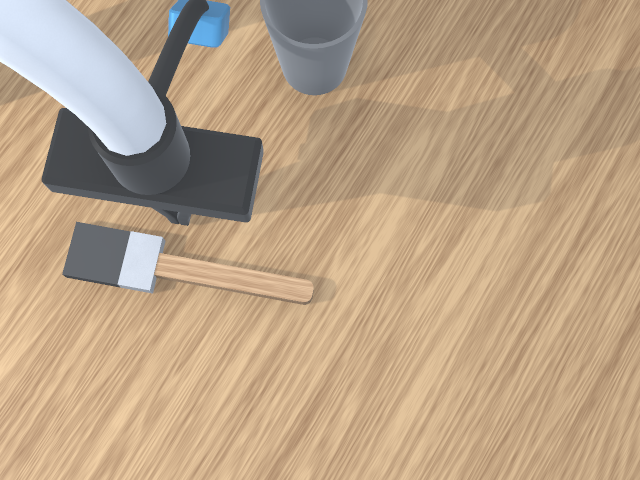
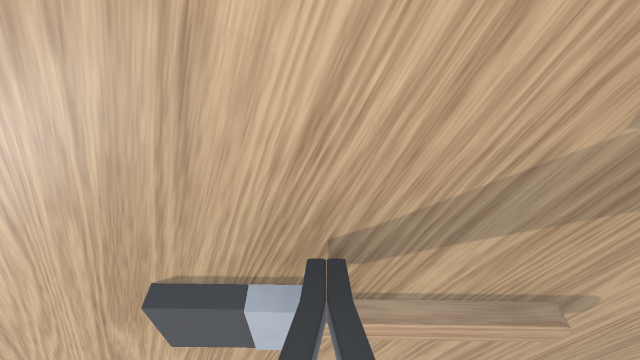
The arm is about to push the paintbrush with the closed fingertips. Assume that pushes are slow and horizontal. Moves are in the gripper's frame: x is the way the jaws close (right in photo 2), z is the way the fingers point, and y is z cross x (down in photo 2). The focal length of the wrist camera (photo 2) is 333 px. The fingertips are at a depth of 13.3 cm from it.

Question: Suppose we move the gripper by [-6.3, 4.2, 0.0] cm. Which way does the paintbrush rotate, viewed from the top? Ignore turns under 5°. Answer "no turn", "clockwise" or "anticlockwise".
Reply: anticlockwise

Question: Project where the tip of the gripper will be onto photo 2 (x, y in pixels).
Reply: [197, 317]

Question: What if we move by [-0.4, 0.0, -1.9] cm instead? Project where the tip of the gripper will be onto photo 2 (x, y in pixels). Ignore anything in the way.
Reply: [314, 319]

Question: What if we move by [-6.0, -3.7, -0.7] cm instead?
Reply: [134, 228]
